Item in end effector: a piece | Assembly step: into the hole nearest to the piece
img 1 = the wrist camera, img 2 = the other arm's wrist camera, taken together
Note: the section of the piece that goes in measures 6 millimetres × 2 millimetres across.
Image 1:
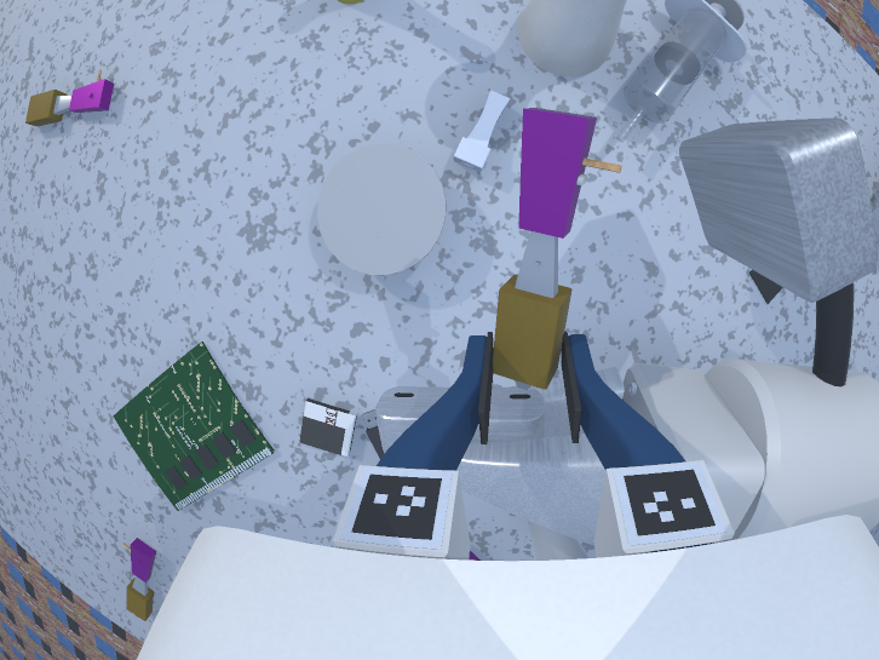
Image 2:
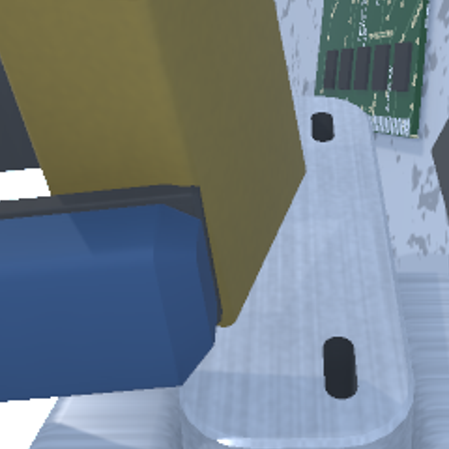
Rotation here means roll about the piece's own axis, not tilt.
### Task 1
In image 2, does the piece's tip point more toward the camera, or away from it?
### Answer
away

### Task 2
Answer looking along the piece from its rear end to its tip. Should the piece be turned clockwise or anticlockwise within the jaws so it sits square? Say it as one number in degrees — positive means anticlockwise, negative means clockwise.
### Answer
+21
